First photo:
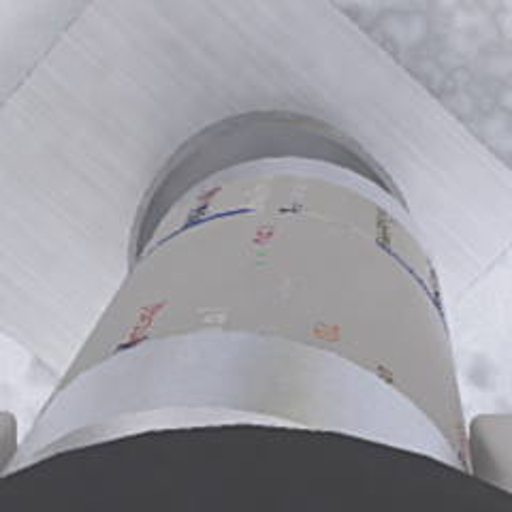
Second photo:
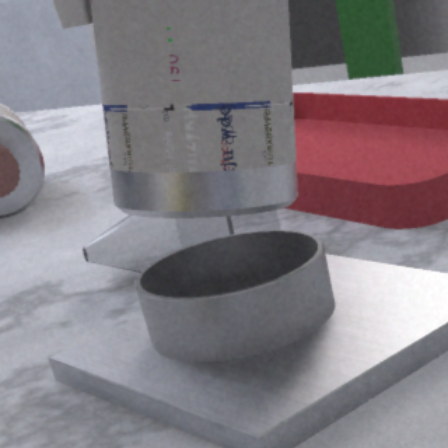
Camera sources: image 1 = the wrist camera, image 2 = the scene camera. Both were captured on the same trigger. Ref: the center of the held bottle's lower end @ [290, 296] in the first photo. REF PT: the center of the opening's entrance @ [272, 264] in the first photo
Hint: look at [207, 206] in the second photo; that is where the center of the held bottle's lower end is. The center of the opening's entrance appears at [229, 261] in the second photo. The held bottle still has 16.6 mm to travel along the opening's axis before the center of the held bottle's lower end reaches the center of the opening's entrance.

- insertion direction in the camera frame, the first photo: [-0.01, -0.19, 0.98]
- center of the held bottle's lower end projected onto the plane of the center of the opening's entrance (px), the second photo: [221, 261]
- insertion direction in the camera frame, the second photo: [0.16, 0.87, 0.47]
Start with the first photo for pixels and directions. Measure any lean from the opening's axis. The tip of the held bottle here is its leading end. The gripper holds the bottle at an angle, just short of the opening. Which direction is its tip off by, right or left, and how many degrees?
Right, 7 degrees
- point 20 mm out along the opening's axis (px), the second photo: [212, 194]
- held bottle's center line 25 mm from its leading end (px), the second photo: [200, 113]
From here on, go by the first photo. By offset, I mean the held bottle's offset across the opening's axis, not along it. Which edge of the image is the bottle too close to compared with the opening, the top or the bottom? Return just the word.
bottom
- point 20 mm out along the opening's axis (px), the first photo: [276, 293]
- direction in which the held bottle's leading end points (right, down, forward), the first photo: [0.12, -0.34, 0.93]
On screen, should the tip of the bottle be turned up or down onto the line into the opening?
down
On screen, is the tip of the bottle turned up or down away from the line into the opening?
up
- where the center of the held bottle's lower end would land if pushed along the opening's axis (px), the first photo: [286, 271]
